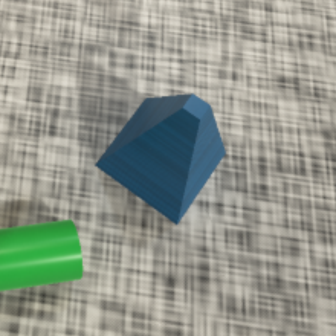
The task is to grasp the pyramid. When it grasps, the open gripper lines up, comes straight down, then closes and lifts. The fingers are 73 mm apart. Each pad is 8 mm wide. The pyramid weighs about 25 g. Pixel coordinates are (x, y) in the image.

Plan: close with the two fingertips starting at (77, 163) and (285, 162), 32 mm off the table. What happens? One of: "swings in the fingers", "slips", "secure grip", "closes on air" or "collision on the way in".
slips
